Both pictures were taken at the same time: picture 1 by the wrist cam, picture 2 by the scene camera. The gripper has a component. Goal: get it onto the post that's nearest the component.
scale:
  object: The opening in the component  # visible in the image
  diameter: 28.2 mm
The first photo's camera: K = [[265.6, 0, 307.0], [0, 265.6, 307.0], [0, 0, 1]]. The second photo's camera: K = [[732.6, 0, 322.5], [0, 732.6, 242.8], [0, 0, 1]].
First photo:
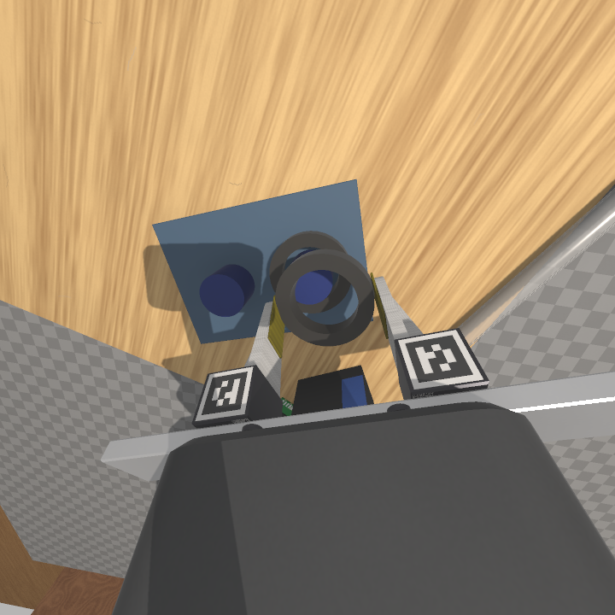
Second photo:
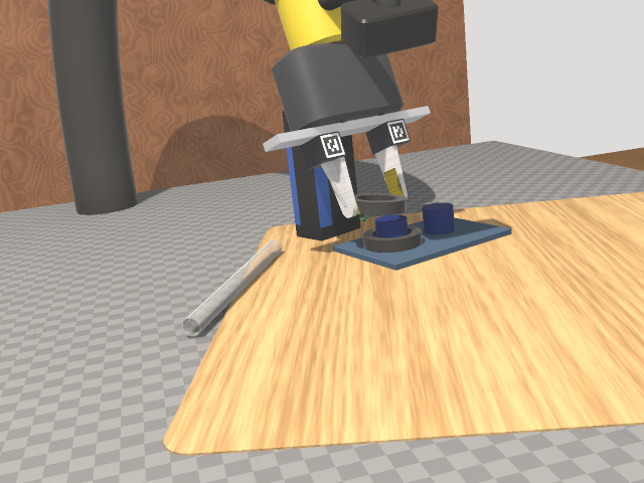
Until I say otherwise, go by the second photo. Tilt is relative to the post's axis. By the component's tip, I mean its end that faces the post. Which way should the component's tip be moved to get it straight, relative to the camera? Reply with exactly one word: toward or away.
away
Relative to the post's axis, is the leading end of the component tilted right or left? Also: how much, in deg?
Left, 6 deg
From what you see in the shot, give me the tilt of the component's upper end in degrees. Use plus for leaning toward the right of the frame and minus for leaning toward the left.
6°
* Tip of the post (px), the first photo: (308, 282)
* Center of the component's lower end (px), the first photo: (326, 295)
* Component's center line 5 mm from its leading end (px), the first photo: (324, 300)
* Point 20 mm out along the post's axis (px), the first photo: (303, 298)
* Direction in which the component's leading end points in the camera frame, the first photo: [0.22, -0.40, 0.89]
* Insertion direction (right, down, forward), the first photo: [0.10, -0.40, 0.91]
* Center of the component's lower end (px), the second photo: (376, 210)
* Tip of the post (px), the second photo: (390, 218)
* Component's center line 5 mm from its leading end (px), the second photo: (376, 203)
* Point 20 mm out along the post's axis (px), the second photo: (388, 190)
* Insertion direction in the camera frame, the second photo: [0.11, 0.96, 0.26]
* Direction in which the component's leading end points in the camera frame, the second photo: [0.00, 0.98, 0.21]
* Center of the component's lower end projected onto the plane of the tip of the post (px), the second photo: (377, 220)
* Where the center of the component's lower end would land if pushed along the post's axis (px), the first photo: (326, 290)
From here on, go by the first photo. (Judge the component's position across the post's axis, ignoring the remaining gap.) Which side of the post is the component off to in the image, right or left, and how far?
Right, 8.9 mm
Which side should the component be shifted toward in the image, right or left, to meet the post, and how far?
Left, 8.9 mm
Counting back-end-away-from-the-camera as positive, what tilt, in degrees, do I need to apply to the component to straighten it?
-2 degrees
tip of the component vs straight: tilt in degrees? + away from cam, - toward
-2°
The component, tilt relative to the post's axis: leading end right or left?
Right
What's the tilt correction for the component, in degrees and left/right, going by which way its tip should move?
7° left
